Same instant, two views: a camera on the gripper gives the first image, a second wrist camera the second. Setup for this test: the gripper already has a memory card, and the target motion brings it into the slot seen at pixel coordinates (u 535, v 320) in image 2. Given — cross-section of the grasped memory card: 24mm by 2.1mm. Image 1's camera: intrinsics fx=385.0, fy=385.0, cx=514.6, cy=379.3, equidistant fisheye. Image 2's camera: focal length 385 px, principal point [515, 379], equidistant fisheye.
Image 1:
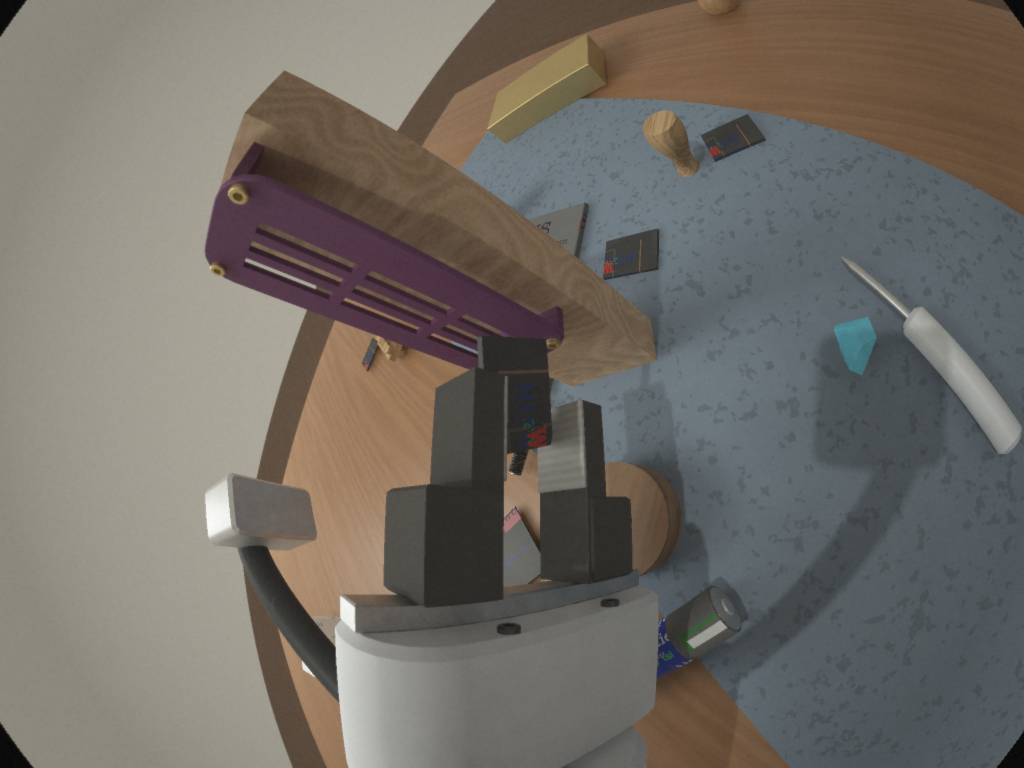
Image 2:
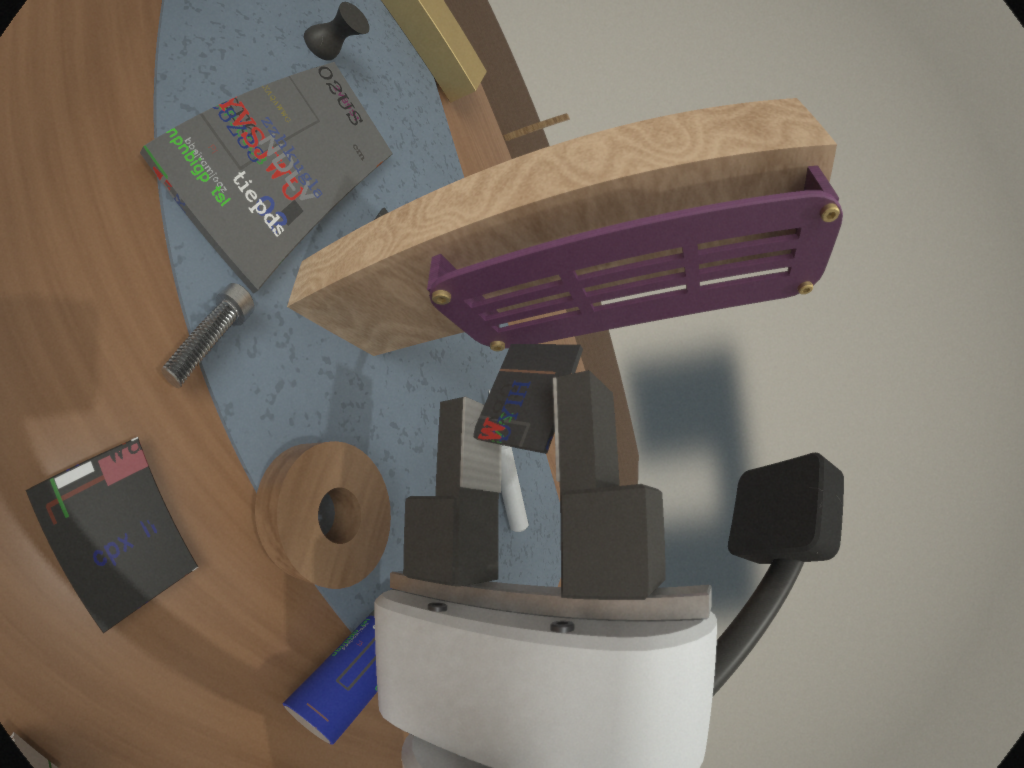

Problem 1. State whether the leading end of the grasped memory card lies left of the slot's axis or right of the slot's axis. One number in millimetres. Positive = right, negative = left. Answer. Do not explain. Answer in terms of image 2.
2.6

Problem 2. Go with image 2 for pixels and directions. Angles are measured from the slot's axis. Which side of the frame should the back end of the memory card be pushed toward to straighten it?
Right

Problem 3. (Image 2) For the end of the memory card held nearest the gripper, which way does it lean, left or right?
left

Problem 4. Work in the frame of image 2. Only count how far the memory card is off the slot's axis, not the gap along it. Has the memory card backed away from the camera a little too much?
Yes

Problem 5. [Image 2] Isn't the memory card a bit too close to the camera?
No

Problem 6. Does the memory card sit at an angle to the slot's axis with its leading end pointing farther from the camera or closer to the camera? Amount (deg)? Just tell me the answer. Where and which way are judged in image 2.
Farther, 5 deg

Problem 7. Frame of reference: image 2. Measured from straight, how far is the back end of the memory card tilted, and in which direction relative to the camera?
5°, toward the camera

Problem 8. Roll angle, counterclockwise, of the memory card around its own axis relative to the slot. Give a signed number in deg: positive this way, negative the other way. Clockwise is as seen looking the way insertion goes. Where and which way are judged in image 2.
6
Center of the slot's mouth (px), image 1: [494, 332]
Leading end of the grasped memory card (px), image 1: [513, 337]
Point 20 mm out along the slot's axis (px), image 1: [493, 395]
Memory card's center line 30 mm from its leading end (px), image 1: [520, 443]
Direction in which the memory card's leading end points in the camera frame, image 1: [-0.06, -1.00, 0.02]
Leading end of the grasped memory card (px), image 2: [545, 345]
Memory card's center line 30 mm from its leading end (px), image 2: [509, 438]
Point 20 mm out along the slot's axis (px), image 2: [537, 386]
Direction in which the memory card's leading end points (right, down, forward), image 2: [0.35, -0.85, 0.39]
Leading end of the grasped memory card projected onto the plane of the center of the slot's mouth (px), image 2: [545, 332]
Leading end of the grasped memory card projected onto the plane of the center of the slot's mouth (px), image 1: [513, 324]

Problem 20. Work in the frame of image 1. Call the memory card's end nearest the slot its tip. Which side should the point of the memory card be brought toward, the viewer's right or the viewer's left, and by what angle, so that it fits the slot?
The viewer's right, 4°
